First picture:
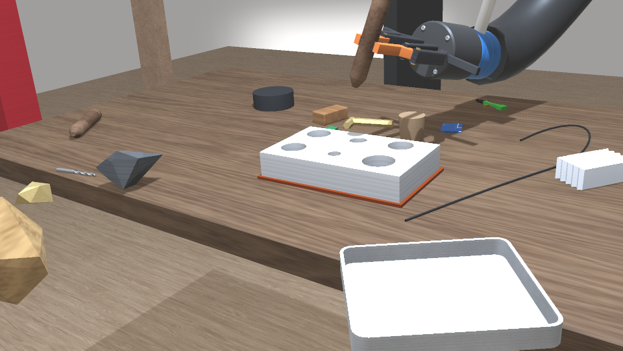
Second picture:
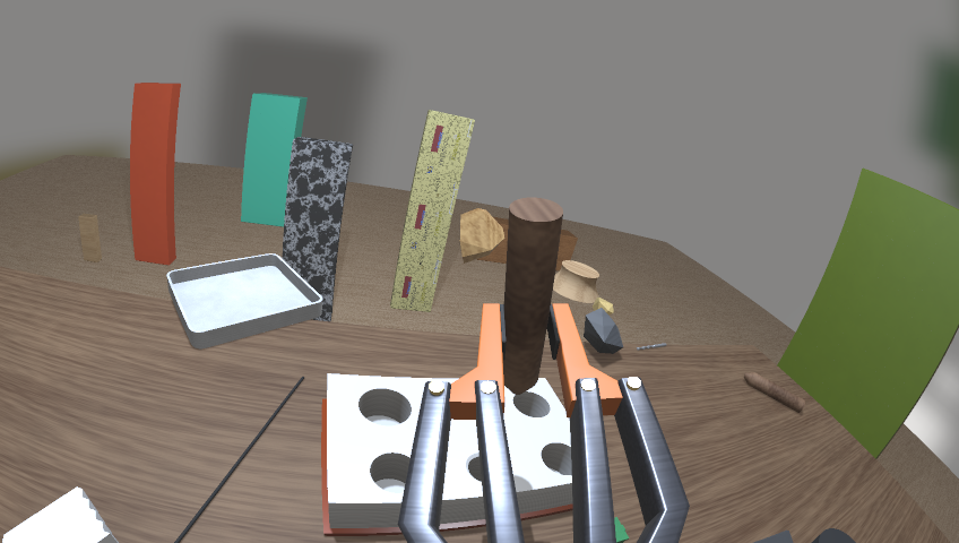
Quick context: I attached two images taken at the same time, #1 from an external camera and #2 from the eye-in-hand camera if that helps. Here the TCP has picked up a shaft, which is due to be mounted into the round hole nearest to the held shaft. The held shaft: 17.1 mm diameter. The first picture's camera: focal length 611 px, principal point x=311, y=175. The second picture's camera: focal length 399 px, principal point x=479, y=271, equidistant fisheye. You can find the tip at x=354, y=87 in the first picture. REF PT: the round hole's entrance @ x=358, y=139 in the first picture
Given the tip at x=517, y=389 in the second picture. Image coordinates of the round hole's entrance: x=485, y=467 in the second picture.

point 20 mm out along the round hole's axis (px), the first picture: x=357, y=120
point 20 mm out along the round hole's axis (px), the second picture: x=495, y=443
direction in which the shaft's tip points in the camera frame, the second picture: [-0.01, 0.81, 0.58]
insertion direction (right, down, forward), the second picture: [-0.24, 0.89, 0.38]
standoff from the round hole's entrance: 55.3 mm
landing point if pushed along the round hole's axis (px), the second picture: x=486, y=464
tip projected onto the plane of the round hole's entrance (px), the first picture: x=356, y=139
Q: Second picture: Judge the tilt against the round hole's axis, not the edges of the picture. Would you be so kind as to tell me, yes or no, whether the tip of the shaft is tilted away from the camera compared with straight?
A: Yes
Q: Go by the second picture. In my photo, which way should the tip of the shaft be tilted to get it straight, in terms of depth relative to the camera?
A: Toward the camera
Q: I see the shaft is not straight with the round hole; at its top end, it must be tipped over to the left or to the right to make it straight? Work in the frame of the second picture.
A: It must be tipped to the right.
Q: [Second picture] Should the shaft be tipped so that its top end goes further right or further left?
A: right
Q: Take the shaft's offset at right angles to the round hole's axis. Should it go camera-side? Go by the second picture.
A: Yes.
